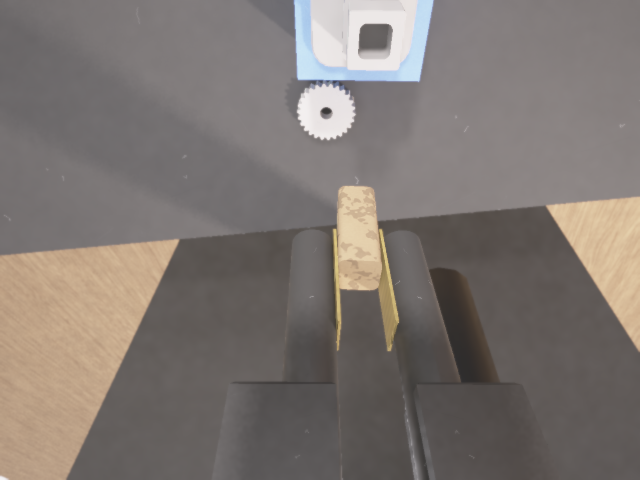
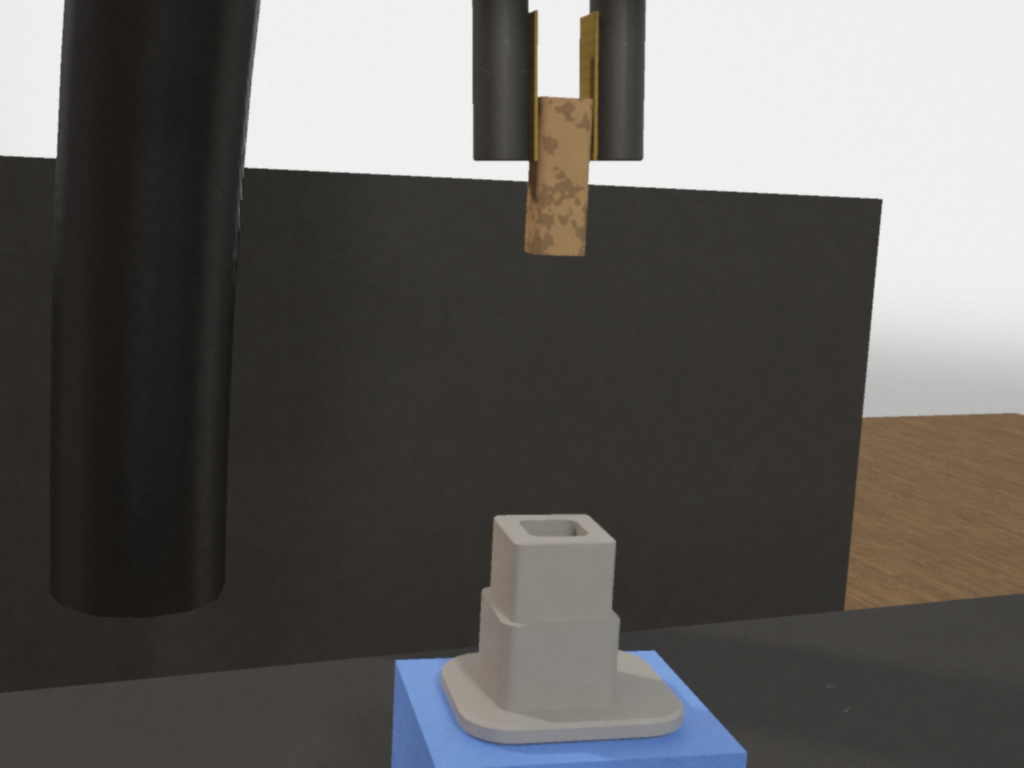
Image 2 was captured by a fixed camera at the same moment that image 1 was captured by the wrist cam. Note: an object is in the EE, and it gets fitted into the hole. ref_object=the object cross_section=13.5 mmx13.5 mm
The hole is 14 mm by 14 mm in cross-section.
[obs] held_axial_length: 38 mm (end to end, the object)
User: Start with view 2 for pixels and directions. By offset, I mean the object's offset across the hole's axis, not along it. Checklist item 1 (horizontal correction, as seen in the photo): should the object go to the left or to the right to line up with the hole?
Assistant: Right
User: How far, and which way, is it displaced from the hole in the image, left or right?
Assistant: 3.5 mm left
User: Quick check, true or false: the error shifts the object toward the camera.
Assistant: False
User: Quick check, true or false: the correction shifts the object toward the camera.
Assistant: True
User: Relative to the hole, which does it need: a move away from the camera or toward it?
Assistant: toward
